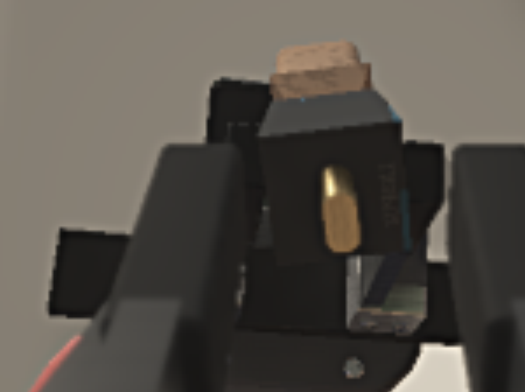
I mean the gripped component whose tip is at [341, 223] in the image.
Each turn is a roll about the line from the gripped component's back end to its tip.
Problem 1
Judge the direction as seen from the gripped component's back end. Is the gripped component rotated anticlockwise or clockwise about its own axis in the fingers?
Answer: clockwise
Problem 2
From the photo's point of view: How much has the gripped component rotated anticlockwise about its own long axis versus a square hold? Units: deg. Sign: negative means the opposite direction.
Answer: 13.7
